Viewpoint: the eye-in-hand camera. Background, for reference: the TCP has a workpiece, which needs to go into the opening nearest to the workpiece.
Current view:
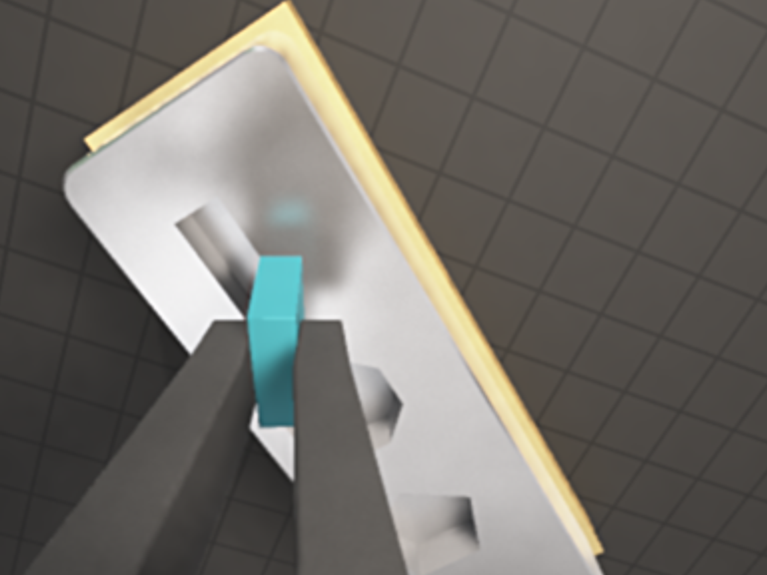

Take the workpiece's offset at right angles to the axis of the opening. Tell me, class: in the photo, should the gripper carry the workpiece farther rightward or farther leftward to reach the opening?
It should carry it farther leftward.
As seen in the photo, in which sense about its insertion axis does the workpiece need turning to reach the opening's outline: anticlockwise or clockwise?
anticlockwise
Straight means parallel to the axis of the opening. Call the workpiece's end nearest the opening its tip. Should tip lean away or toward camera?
away
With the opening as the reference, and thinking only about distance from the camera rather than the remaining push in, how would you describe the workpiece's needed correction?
Closer to the camera
